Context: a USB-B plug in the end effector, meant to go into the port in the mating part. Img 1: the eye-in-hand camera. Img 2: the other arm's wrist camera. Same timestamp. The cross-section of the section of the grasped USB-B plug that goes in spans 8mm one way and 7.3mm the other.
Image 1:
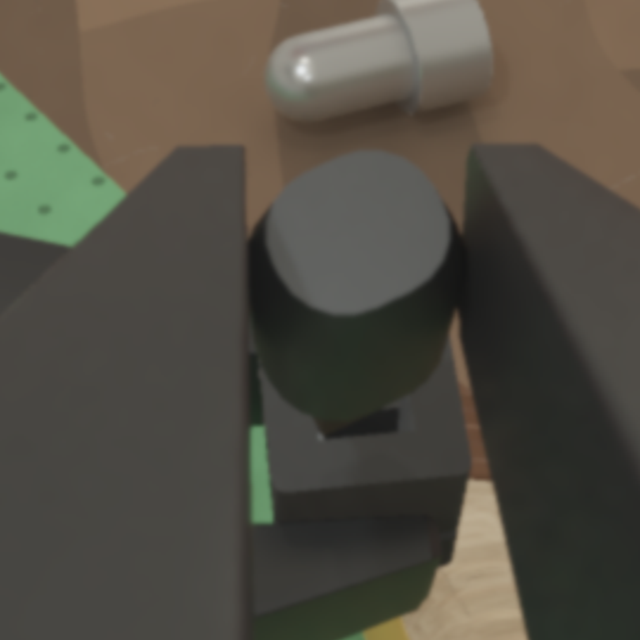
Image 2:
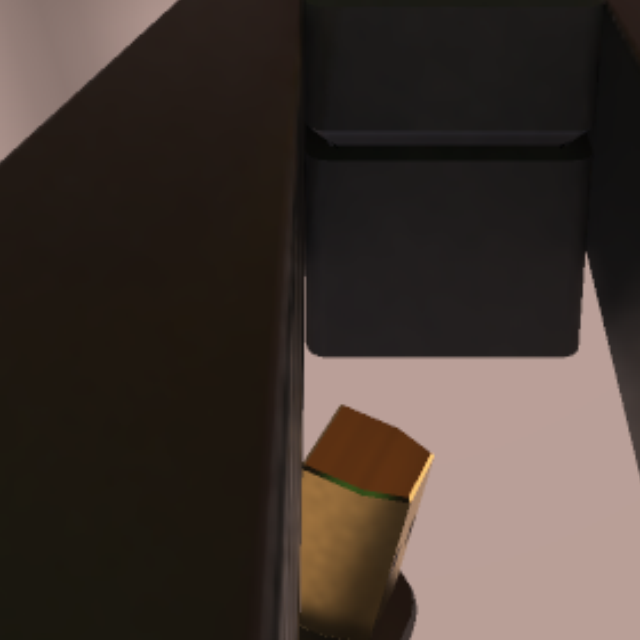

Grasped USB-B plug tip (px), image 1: (347, 373)
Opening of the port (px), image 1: (361, 395)
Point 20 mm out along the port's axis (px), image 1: (366, 277)
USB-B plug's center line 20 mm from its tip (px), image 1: (352, 300)
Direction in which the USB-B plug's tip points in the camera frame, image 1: [0.02, 0.35, 0.94]
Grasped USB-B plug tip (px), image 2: (372, 453)
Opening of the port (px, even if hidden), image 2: (434, 278)
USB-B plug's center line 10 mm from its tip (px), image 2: (337, 572)
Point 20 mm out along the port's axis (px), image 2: (426, 528)
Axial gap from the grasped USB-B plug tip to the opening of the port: 12.2 mm
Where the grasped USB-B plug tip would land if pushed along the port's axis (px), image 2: (374, 294)
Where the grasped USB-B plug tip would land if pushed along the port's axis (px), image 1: (345, 439)
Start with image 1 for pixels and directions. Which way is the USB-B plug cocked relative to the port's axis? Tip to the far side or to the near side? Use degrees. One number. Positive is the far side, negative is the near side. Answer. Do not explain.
12.9
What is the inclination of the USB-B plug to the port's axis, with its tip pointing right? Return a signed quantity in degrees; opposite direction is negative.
-0.8
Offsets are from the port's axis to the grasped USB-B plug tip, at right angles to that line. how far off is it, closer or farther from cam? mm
closer, 4.1 mm
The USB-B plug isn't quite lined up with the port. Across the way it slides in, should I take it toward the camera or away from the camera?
away
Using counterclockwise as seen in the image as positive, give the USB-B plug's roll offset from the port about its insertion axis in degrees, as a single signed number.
20.5
